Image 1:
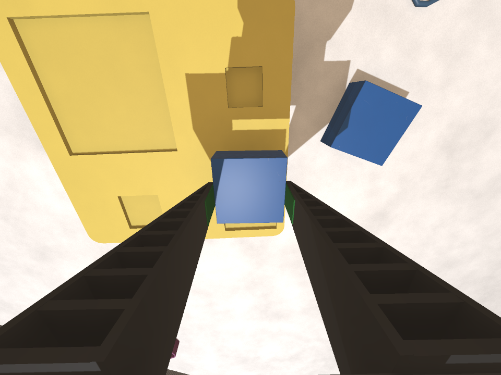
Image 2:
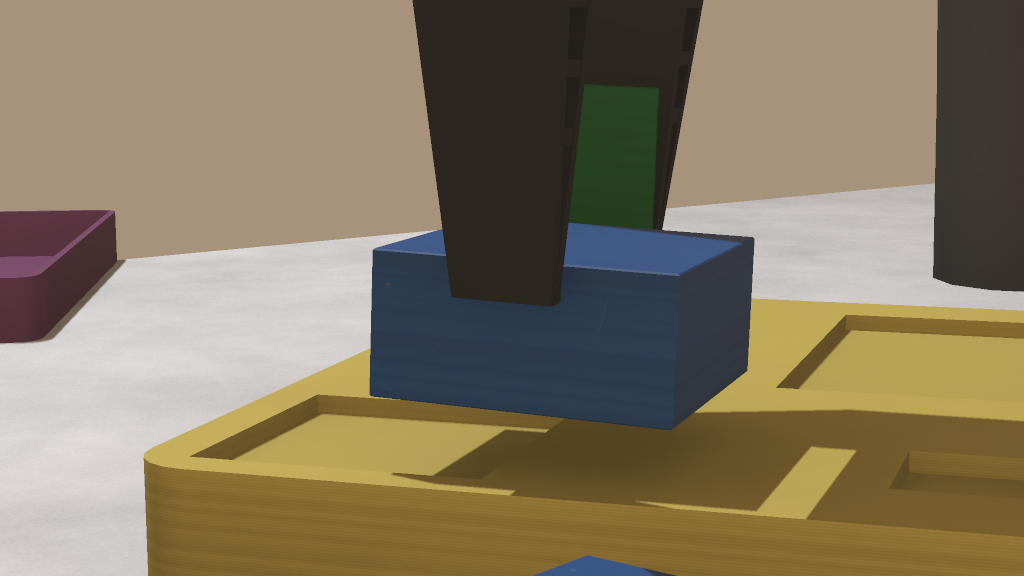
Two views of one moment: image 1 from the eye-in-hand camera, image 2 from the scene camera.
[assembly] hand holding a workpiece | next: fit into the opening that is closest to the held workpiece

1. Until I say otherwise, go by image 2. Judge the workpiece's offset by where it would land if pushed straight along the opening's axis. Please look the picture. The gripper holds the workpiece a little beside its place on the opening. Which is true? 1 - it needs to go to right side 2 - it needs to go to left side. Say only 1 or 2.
2

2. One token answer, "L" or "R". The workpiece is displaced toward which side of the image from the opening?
R

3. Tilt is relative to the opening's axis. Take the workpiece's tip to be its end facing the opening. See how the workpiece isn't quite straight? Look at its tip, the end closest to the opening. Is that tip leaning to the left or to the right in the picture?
Left

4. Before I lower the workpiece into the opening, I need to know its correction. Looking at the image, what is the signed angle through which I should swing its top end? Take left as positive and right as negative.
2°

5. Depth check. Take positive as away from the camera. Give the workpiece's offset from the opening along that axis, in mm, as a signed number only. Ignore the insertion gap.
-12.3

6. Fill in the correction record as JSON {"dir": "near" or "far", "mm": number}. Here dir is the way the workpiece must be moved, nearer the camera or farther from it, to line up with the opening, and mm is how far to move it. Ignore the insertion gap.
{"dir": "far", "mm": 12.3}
